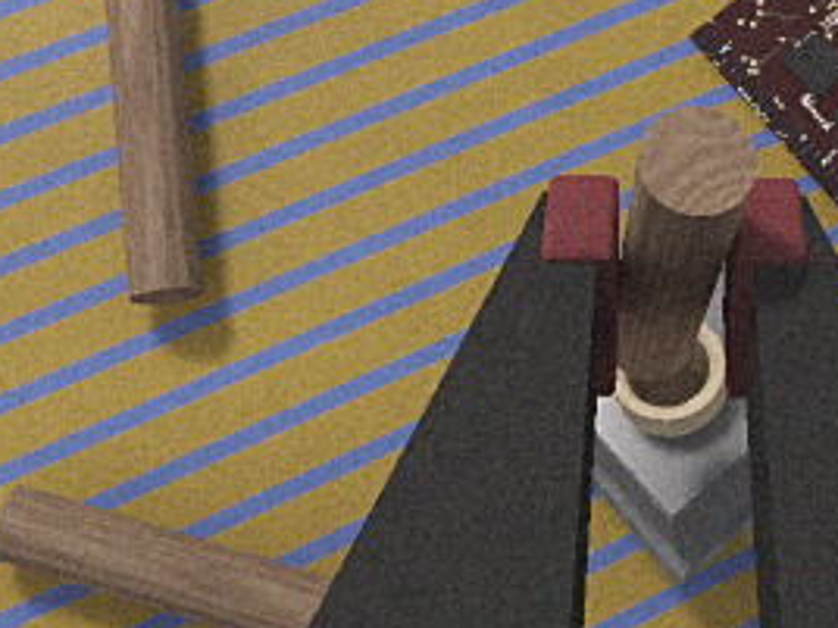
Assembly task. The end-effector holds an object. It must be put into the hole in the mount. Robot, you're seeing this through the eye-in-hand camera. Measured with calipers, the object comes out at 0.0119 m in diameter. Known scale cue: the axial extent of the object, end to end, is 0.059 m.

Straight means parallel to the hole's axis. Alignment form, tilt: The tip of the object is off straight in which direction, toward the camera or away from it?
The tip is off straight by 10° away from the camera.

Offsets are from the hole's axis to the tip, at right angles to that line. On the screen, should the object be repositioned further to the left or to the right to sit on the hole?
It should be repositioned further to the right.

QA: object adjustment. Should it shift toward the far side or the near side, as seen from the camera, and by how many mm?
Far side, 5.3 mm

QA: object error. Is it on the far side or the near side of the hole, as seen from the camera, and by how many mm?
Near side, 5.3 mm

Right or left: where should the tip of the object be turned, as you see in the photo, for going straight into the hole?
right

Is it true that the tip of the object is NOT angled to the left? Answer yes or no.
no

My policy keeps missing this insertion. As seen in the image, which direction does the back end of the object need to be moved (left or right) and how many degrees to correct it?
Left, 9 degrees
